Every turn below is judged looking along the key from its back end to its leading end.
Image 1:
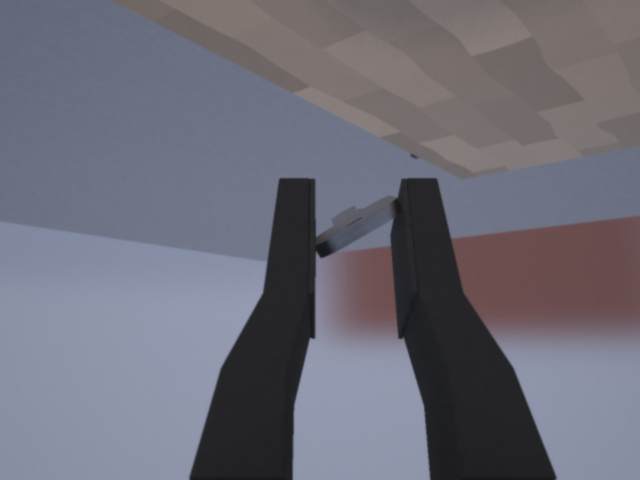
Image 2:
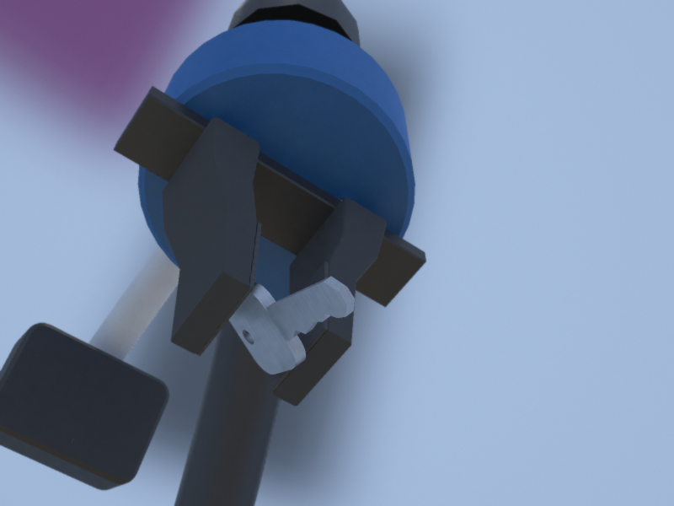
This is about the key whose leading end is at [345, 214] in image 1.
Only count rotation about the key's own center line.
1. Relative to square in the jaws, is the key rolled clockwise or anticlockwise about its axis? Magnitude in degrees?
30° anticlockwise
